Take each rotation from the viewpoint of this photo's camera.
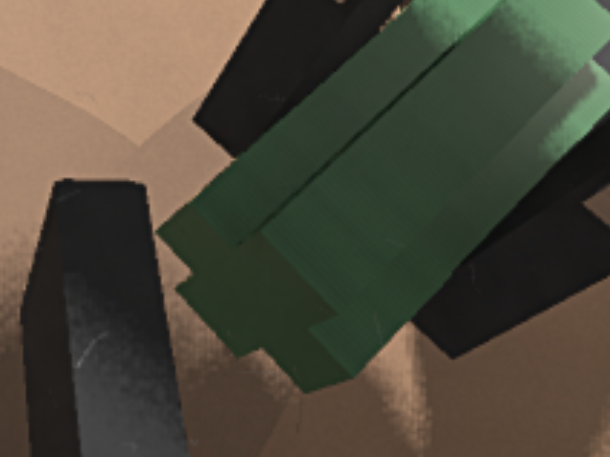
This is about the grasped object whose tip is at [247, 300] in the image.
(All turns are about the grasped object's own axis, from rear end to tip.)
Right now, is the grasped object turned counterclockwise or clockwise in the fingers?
clockwise
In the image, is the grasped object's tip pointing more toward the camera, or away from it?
toward
